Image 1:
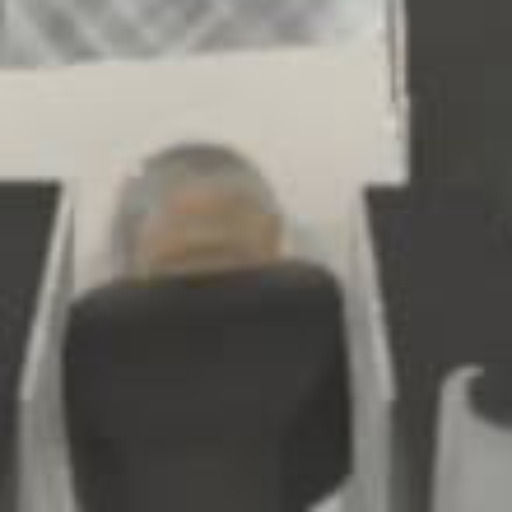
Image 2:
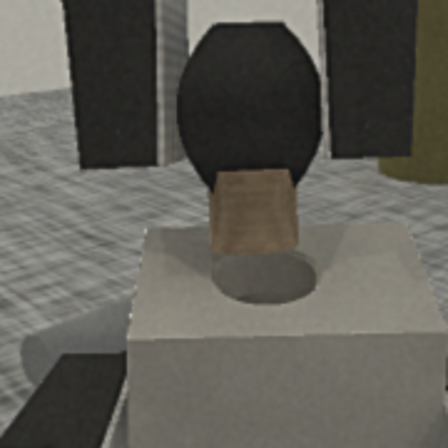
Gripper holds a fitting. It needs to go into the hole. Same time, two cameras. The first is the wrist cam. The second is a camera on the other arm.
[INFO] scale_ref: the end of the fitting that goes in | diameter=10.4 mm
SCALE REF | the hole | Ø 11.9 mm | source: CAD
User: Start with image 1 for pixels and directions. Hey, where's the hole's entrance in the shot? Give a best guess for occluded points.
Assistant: (194, 234)

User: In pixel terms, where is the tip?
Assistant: (211, 254)

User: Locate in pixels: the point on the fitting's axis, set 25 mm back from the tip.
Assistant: (205, 478)

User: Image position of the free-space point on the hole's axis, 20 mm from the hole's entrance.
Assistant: (168, 267)

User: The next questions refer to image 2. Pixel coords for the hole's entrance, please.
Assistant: (266, 273)

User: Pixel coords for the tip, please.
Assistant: (254, 247)

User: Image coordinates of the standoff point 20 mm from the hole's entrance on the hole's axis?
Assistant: (267, 108)

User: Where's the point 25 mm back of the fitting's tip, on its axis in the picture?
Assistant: (247, 31)

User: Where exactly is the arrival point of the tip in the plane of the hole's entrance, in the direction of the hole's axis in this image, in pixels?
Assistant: (254, 269)

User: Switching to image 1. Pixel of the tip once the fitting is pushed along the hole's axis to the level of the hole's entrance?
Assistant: (214, 250)

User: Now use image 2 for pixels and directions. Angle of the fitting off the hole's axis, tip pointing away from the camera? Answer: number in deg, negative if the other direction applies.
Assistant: -20.8

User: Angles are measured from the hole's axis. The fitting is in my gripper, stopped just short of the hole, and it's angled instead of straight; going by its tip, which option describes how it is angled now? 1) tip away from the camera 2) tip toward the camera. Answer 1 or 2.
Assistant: 2

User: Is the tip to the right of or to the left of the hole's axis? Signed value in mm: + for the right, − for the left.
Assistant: -1.4

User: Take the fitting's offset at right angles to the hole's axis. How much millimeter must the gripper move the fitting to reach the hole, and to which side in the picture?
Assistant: 1.4 mm to the right

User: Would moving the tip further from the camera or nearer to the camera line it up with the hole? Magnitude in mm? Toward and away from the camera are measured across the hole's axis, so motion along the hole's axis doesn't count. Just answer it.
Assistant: Nearer, 1.0 mm

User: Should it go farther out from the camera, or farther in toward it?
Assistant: Farther in toward the camera, 1.0 mm.

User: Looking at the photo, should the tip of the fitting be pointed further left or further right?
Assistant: It should be pointed further left.
